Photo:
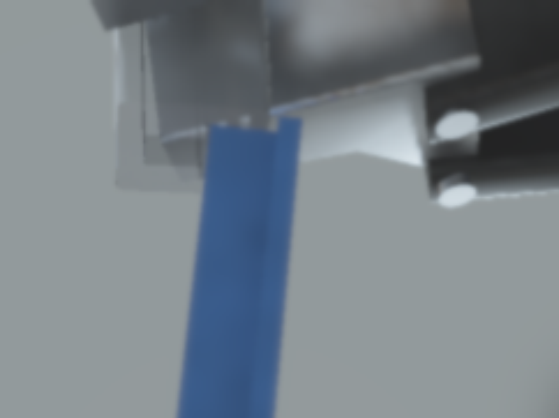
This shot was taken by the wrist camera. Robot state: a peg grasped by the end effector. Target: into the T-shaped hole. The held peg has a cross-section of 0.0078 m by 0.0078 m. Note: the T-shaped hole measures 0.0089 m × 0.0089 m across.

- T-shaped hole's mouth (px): (189, 152)
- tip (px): (254, 142)
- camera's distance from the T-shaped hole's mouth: 10.9 cm
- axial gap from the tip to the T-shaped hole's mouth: 5.9 mm
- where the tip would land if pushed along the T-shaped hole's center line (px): (251, 84)
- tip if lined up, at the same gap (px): (191, 205)

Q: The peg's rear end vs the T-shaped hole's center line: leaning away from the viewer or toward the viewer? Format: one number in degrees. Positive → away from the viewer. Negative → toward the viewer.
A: -1

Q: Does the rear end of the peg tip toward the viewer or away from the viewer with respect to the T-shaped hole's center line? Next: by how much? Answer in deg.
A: toward, 1°

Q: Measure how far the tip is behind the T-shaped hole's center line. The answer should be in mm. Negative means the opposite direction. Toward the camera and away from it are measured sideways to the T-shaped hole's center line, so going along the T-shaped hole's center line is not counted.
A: -9.7

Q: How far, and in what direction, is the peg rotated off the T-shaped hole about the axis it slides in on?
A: 6 degrees counterclockwise

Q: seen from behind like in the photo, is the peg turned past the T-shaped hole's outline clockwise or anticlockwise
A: anticlockwise
